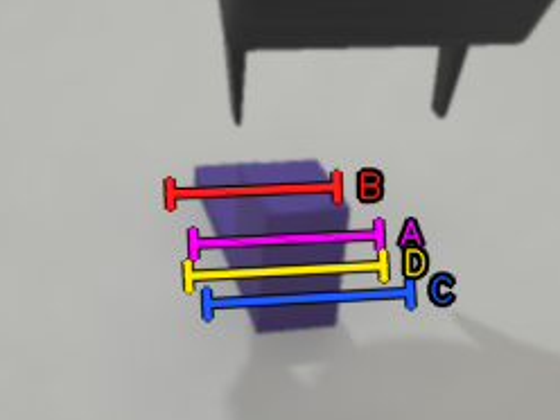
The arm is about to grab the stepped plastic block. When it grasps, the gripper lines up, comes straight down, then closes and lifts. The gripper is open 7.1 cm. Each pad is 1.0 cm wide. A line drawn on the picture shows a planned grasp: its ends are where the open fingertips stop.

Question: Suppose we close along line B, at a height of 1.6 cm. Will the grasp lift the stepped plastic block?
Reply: No.
